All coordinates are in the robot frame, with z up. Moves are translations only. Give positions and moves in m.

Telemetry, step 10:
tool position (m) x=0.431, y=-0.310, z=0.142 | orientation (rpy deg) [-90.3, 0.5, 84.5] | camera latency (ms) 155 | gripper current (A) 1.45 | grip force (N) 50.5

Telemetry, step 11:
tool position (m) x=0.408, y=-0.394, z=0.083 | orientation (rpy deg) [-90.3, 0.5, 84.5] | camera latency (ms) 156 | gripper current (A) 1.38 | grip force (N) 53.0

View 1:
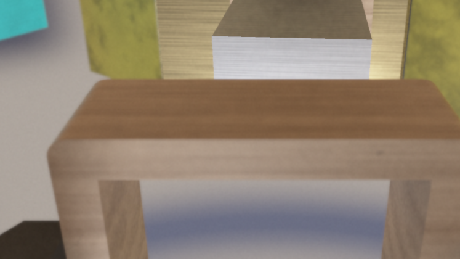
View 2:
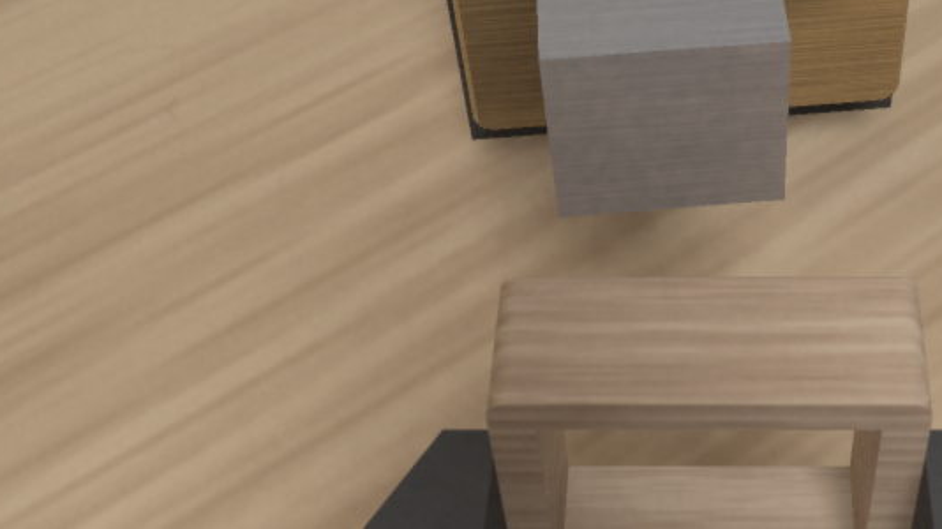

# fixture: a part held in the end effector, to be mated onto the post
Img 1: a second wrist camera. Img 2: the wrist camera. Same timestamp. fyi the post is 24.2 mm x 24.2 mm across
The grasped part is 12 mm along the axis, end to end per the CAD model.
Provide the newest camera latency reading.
156 ms

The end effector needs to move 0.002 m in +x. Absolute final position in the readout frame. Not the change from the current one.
x=0.410, y=-0.394, z=0.083

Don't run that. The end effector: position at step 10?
x=0.431, y=-0.310, z=0.142
